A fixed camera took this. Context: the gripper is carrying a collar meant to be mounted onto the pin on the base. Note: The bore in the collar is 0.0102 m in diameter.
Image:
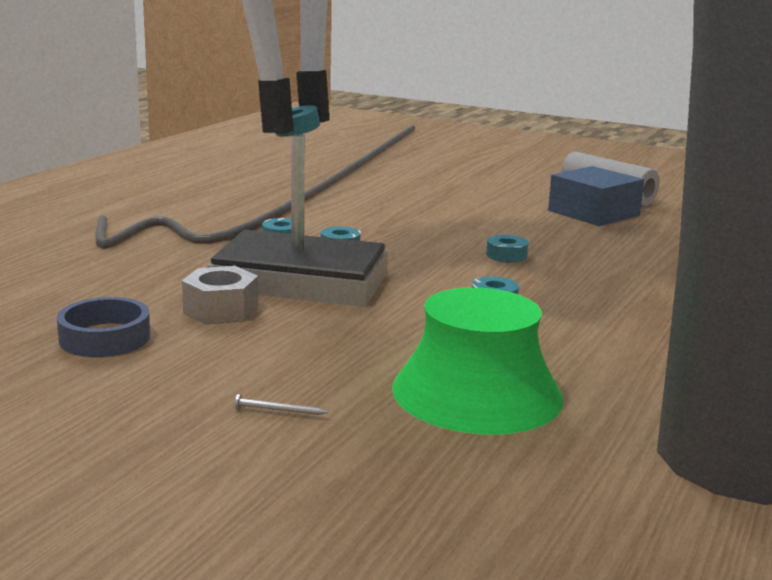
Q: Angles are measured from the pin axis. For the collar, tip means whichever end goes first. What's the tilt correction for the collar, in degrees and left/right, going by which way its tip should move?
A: 13.1° left
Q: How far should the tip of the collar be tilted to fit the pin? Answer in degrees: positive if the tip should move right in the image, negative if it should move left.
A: -13.1°
